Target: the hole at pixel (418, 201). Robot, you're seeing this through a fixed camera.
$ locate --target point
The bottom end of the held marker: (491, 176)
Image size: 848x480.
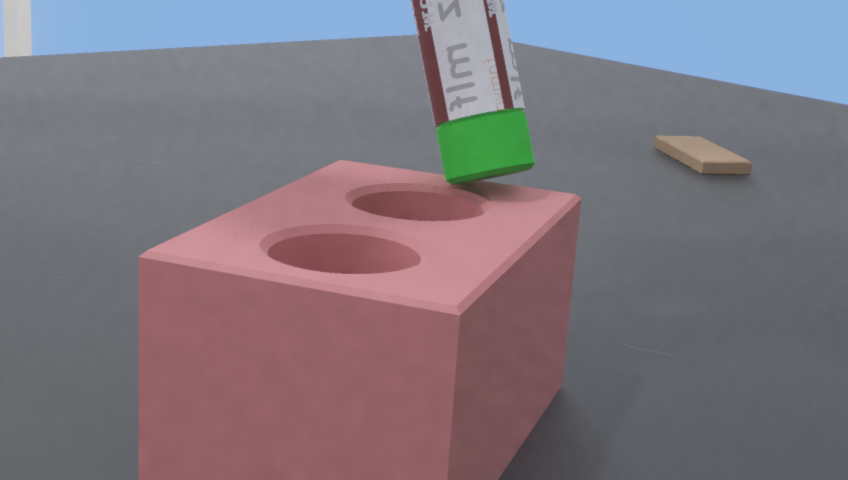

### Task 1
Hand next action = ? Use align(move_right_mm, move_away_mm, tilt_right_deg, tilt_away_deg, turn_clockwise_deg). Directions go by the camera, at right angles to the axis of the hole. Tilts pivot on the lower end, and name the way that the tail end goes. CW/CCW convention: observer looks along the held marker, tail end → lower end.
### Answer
align(-13.5, -10.8, 15, -16, 0)
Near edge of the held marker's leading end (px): (489, 175)
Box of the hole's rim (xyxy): [351, 184, 484, 219]
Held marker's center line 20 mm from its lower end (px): (471, 75)
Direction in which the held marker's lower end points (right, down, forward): [0.19, 0.98, 0.00]
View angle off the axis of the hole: 75.4 degrees
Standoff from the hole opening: 3.1 mm
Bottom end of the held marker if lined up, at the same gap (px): (419, 185)
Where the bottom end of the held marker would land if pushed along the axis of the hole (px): (490, 192)
